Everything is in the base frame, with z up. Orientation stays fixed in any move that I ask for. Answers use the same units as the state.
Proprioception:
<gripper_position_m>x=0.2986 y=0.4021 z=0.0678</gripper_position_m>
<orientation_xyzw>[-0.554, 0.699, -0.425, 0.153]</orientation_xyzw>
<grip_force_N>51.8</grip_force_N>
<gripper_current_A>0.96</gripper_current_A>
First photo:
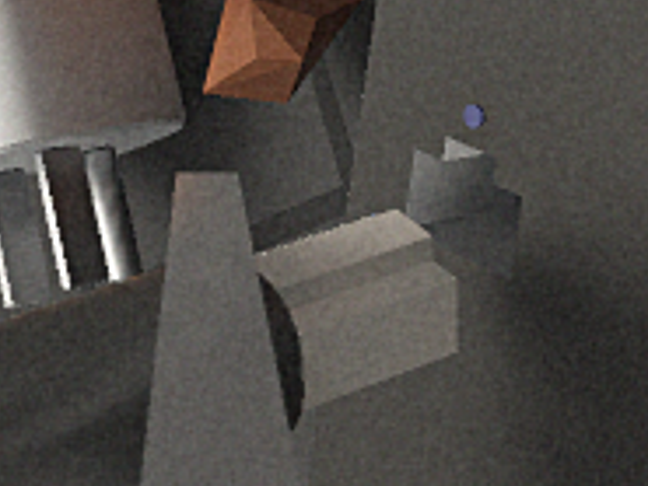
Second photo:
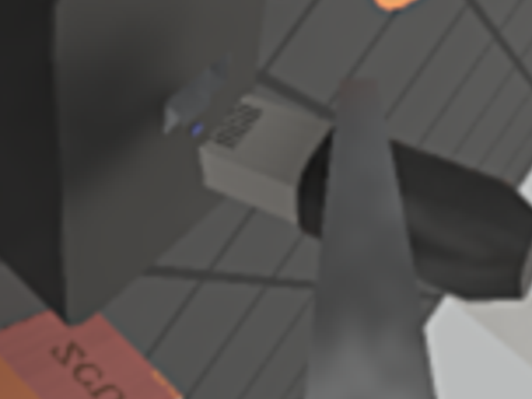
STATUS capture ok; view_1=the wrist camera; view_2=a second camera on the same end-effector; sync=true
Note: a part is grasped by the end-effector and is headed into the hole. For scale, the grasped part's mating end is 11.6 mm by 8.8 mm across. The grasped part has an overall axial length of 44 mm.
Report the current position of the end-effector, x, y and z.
x=0.2986 y=0.4021 z=0.0678
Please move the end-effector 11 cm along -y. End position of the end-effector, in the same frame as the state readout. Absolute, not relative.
x=0.2986 y=0.2921 z=0.0678
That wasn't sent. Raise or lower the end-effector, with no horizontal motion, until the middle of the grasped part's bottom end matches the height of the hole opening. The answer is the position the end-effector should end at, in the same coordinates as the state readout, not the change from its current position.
x=0.2986 y=0.4021 z=0.0582
